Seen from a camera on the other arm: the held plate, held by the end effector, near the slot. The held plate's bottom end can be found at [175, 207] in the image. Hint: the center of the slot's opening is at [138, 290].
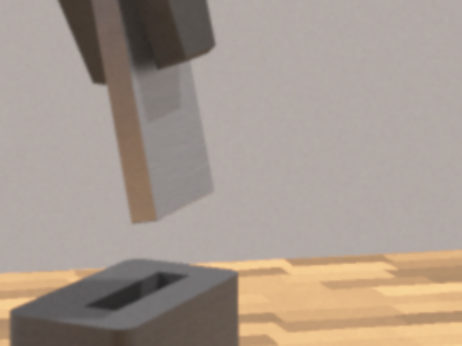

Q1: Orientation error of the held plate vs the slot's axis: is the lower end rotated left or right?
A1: right

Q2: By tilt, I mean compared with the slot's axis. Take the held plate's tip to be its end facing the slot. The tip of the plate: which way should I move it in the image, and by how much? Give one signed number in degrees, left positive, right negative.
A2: 10.0°
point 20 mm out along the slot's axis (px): [138, 195]
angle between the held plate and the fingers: 6.5°
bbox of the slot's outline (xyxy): [82, 271, 190, 311]
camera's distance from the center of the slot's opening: 32.4 cm

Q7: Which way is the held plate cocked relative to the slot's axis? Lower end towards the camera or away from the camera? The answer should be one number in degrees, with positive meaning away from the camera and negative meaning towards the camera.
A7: -3.4

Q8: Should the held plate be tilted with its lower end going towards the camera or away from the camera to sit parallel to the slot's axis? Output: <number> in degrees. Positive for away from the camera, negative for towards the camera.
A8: 3.4

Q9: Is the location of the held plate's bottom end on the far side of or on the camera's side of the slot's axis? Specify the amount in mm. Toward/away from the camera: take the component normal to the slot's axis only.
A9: camera's side, 4 mm

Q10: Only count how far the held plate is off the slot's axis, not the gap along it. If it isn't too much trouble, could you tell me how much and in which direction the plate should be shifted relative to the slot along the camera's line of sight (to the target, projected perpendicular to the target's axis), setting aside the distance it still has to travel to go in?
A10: 4 mm away from the camera

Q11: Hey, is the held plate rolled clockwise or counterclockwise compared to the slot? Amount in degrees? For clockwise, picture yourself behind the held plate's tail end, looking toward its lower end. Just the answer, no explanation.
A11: counterclockwise, 3.7°
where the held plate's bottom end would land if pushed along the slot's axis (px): [175, 295]
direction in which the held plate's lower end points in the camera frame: [0.17, 0.98, -0.13]
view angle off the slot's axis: 76.7°
